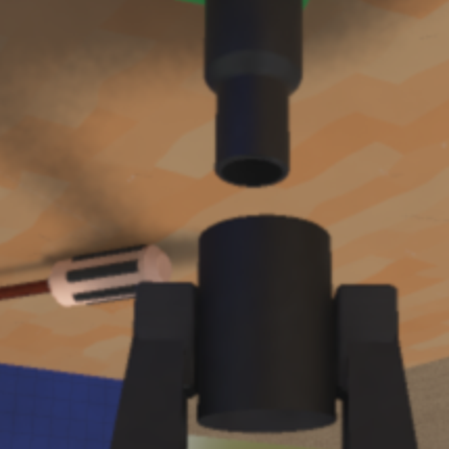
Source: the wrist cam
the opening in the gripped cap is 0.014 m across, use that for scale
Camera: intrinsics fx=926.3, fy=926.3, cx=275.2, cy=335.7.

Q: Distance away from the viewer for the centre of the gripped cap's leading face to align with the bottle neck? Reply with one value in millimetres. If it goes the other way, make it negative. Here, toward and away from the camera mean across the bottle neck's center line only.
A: 17
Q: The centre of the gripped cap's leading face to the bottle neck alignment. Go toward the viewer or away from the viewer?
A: Away
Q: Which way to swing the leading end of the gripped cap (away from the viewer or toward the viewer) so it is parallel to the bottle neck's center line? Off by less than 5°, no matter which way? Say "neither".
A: neither
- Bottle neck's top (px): [252, 172]
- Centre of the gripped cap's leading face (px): [264, 239]
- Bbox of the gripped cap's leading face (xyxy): [198, 213, 330, 261]
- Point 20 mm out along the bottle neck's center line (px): [251, 289]
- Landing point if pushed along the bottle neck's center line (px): [265, 123]
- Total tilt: 1°
